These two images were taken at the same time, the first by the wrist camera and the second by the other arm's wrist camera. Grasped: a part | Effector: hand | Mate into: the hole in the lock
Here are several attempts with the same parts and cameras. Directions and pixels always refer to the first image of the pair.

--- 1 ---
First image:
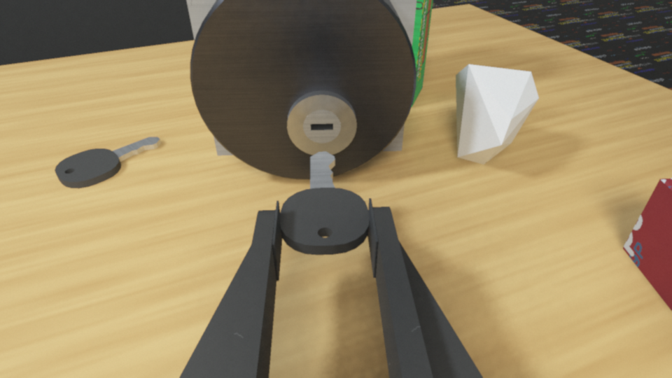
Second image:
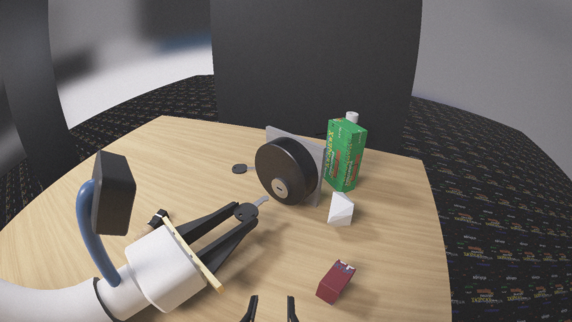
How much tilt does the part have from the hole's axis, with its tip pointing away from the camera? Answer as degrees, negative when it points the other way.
0

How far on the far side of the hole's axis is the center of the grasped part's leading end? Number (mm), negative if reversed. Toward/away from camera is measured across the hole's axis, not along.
0

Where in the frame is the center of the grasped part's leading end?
(322, 154)

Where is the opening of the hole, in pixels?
(322, 126)

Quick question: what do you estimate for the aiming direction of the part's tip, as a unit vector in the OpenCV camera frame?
[-0.04, -0.61, 0.79]

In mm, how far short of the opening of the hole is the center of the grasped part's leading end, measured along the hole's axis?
19 mm

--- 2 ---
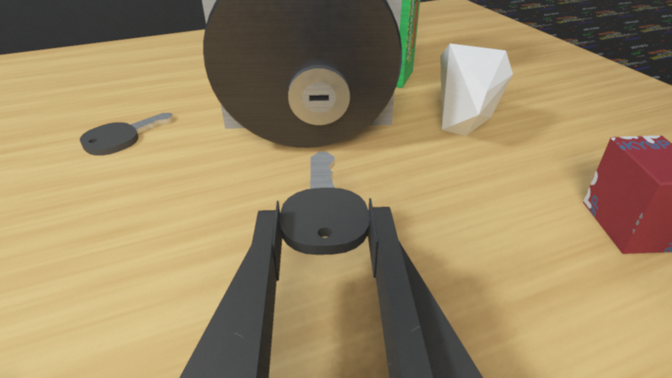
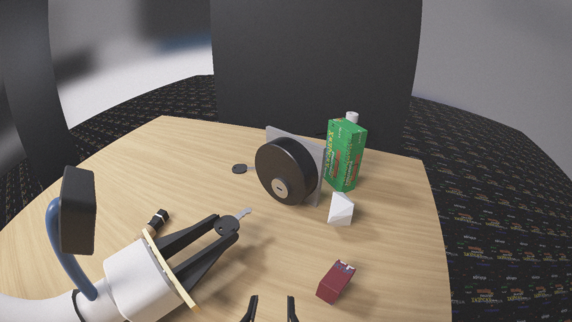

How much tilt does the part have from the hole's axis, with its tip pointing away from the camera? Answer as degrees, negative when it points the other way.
0

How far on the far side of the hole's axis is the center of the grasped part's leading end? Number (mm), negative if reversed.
-1

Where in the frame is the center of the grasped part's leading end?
(322, 154)

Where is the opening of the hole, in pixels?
(319, 97)

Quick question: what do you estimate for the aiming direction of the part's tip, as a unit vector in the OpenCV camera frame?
[-0.04, -0.61, 0.79]

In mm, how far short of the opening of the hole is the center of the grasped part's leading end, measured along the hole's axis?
47 mm

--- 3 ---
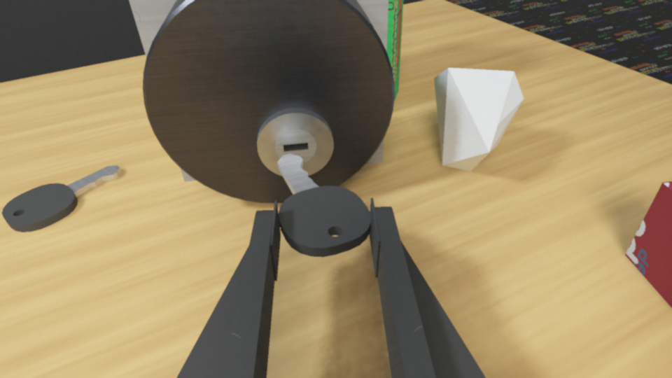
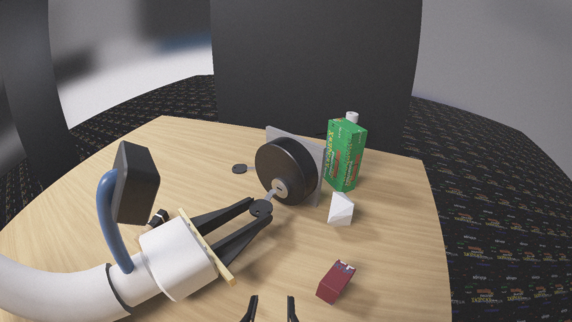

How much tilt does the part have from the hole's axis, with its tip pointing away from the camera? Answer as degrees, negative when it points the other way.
-1

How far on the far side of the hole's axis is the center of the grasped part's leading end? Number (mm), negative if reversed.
1

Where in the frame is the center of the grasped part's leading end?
(286, 157)

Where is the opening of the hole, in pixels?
(295, 147)

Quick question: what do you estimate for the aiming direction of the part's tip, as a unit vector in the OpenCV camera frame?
[-0.40, -0.57, 0.72]

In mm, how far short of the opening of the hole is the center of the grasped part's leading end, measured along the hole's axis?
5 mm
